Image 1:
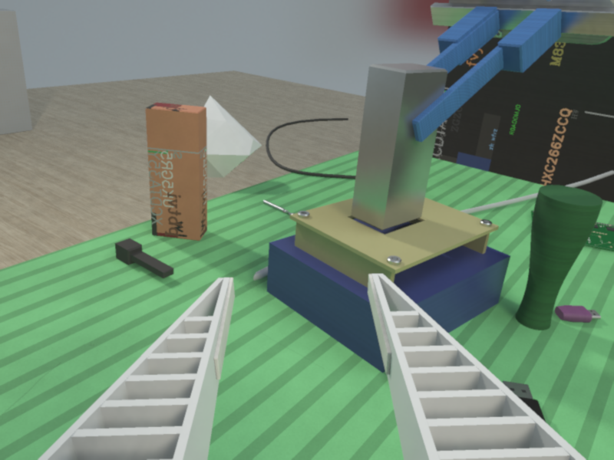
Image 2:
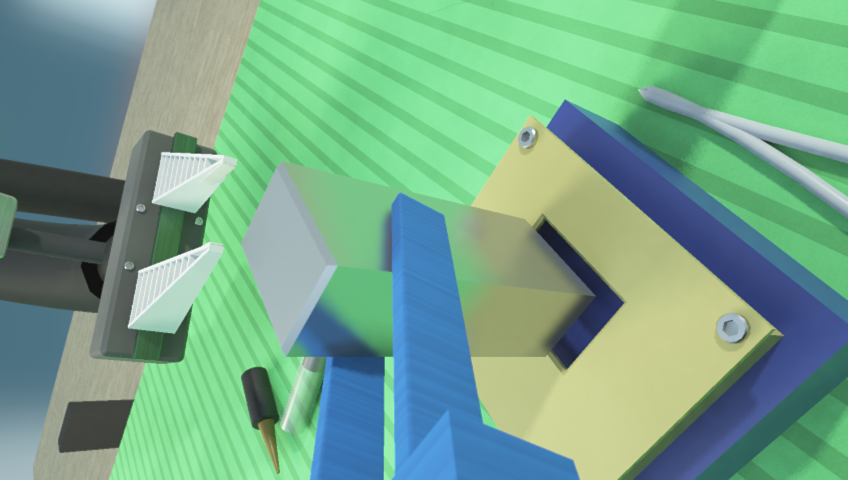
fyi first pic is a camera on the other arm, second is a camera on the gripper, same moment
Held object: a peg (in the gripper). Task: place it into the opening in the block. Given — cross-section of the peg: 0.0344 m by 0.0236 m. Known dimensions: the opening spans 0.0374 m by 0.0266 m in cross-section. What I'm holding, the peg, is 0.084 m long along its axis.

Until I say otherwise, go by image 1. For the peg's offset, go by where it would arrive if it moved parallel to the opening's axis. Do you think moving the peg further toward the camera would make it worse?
Yes
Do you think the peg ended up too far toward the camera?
Yes
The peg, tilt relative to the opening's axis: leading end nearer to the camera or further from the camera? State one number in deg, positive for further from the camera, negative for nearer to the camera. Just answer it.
-0.5
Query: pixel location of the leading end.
x=386, y=217
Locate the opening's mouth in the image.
x=388, y=218
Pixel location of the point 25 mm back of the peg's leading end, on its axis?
x=392, y=176
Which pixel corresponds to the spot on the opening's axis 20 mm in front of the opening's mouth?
x=393, y=185
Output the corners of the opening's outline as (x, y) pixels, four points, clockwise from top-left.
x=349, y=217, x=391, y=204, x=426, y=218, x=384, y=233
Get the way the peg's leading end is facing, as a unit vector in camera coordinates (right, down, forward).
[-0.08, 0.91, 0.40]
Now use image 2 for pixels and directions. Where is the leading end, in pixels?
x=537, y=285
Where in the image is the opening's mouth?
x=552, y=291
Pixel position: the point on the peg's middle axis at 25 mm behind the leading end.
x=479, y=278
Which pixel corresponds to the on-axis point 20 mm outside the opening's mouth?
x=506, y=285
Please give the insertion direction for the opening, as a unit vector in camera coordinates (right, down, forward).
[0.75, 0.13, 0.64]
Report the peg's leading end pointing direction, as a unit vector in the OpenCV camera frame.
[0.75, 0.13, 0.65]
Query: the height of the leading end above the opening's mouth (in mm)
1.6
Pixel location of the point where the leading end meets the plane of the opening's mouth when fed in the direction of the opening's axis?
x=541, y=286
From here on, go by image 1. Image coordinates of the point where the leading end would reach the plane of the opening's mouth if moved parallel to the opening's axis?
x=385, y=220
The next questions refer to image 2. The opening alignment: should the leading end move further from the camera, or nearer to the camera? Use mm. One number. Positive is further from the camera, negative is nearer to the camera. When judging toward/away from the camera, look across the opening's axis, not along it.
-4.4
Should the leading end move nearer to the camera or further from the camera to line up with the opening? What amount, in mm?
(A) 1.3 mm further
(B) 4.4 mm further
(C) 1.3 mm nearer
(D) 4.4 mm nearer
D
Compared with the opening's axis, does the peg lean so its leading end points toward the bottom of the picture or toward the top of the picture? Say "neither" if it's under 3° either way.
neither
